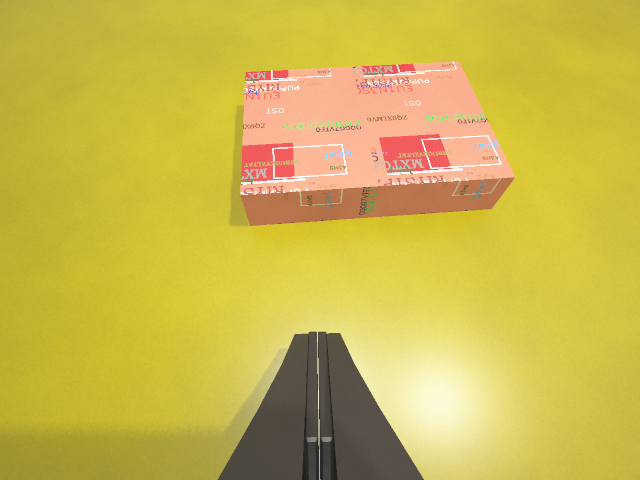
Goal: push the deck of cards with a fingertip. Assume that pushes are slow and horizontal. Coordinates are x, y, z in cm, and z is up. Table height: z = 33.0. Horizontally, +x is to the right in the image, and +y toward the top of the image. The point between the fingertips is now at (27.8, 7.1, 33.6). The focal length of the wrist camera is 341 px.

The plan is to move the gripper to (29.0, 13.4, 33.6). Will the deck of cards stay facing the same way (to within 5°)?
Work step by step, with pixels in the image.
The push goes from (317, 356) to (352, 176).
In the image, it goes mostly up.
The center of mass is at (362, 137). Projected to the push's height, it's at (362, 142).
The push's line passes through the center of mass.
Pushing up, through the center of mass, slides it with almost no turn.
Answer: Yes
